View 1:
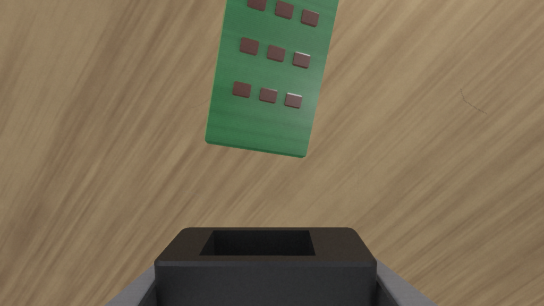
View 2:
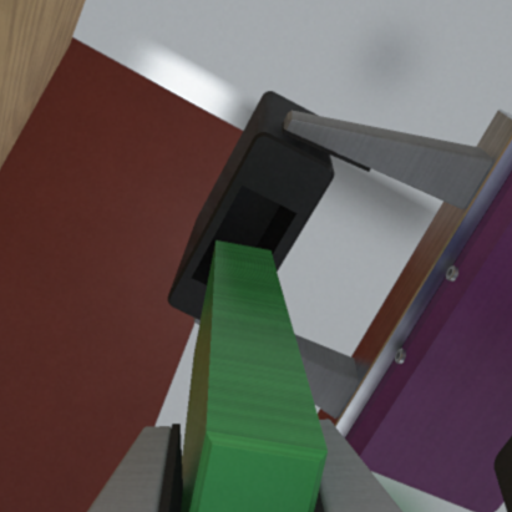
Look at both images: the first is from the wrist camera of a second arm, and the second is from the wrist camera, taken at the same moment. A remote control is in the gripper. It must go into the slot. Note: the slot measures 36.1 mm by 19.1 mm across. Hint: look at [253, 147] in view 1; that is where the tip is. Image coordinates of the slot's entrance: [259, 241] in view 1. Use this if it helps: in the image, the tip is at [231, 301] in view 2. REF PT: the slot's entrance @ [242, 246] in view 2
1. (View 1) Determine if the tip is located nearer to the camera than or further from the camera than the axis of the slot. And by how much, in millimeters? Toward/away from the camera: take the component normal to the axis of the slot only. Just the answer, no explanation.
0 mm

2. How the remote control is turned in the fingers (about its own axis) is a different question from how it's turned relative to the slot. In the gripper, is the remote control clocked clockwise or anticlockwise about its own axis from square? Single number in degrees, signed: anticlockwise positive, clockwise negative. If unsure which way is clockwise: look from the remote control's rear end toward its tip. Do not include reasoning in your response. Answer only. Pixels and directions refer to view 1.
-13

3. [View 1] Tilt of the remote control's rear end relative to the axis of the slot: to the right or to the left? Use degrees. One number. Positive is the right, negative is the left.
11

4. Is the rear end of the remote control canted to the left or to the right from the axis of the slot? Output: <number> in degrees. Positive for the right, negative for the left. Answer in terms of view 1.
11

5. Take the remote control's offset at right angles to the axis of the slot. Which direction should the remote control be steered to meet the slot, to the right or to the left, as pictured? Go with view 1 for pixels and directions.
It should be steered to the right.

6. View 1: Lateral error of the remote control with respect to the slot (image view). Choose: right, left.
Left

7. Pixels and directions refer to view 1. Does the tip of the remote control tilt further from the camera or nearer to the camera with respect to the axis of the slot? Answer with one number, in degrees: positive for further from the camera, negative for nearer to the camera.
1

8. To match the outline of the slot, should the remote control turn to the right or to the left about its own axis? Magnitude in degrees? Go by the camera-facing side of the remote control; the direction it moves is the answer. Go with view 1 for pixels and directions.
Left, 16°

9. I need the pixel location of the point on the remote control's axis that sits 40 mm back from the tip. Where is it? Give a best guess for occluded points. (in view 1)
[276, 21]

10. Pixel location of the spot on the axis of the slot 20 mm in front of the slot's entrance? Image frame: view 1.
[258, 184]

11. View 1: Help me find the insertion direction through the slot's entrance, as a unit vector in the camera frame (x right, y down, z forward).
[0.01, 0.99, 0.12]

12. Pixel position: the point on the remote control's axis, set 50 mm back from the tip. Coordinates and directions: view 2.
[235, 390]

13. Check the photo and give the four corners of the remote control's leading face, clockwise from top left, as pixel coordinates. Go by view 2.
[219, 243], [266, 252], [244, 356], [198, 348]

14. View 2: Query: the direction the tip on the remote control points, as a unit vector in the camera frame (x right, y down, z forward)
[-0.04, -0.15, 0.99]

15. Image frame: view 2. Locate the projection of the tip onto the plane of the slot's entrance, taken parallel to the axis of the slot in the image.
[240, 250]

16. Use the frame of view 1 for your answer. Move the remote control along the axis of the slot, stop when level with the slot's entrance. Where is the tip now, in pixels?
[254, 241]
